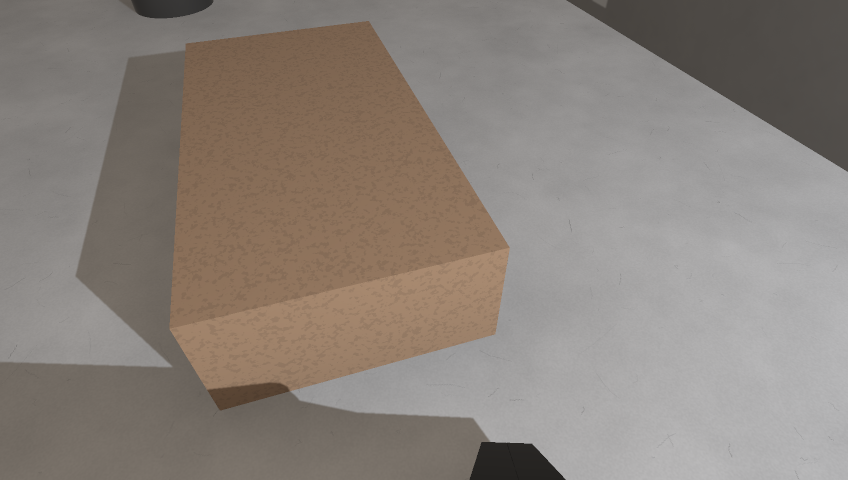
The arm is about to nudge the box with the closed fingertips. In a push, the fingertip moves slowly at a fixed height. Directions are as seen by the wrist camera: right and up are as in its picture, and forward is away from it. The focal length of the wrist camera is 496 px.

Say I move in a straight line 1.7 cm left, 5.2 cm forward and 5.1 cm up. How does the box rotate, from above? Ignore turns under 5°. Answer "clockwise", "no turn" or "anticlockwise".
anticlockwise

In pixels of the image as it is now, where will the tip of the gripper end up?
[439, 265]

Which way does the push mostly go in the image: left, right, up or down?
up

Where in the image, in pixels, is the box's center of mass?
[314, 164]
